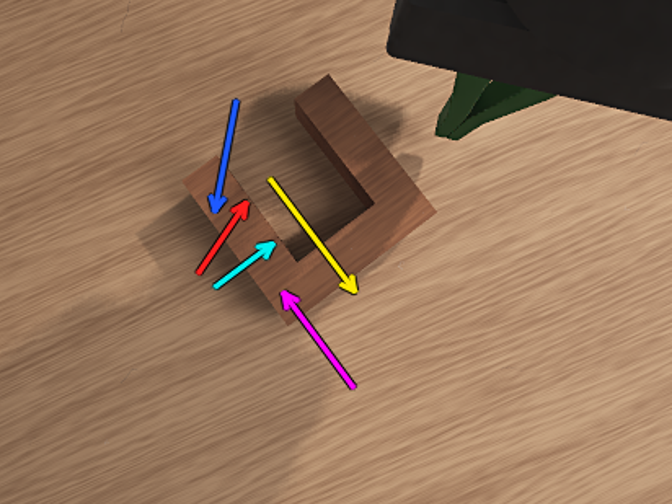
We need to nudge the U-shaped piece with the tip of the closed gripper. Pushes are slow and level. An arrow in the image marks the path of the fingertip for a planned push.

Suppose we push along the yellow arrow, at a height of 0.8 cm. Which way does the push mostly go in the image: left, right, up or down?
down

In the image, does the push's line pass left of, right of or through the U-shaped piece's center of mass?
Left of it

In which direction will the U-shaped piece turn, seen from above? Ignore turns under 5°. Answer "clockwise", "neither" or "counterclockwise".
counterclockwise
